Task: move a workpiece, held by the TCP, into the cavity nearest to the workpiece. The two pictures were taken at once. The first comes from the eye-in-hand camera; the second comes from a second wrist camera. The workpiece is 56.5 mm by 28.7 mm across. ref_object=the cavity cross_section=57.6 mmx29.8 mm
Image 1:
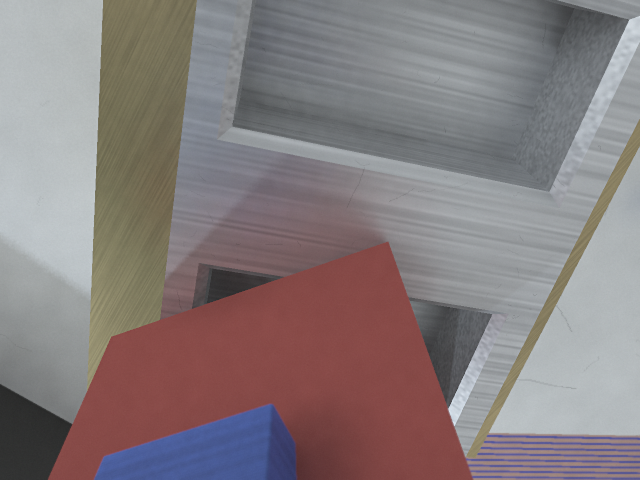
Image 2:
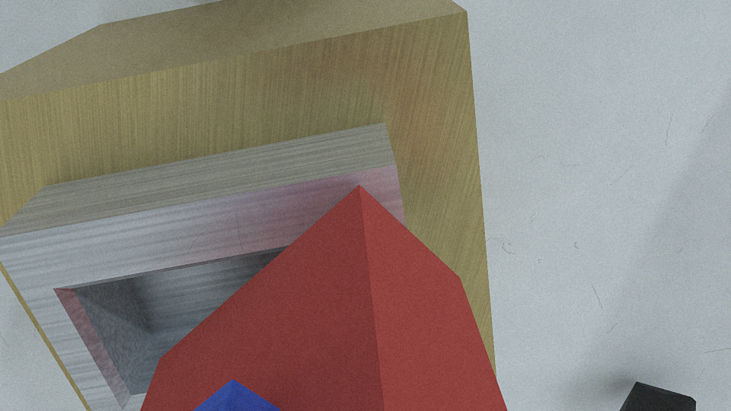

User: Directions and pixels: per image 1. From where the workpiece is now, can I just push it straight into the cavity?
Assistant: No. Roll the workpiece 33° clockwise, as seen from its tail end. Shift the workpiece 13 mm right and 4 mm away from the camera. Then push it straight in.
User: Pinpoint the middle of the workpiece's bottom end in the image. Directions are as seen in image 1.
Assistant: [274, 345]
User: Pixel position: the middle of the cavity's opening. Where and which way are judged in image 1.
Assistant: [339, 356]
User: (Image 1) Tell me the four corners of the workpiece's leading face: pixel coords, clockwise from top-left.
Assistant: [111, 336], [388, 241], [427, 354], [179, 432]
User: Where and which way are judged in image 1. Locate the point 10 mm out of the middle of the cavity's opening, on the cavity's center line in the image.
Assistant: [344, 392]
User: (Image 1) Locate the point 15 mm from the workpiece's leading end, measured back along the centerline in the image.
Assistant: [273, 400]
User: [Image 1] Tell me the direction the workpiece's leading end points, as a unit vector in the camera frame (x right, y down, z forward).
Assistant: [-0.06, -0.48, 0.88]
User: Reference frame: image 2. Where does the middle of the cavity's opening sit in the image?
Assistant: [238, 327]
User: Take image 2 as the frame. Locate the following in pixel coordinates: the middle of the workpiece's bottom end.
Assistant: [306, 318]
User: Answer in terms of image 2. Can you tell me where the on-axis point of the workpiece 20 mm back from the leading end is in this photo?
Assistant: [301, 397]
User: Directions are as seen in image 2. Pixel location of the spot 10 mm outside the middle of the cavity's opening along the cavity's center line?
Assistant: [230, 364]
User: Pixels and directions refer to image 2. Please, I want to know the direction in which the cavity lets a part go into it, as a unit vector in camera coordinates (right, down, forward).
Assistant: [-0.06, -0.48, 0.88]
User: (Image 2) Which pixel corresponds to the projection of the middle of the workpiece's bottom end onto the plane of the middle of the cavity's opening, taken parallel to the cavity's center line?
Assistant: [306, 318]
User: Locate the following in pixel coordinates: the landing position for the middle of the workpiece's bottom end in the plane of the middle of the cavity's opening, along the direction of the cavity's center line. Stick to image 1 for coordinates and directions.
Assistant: [274, 345]
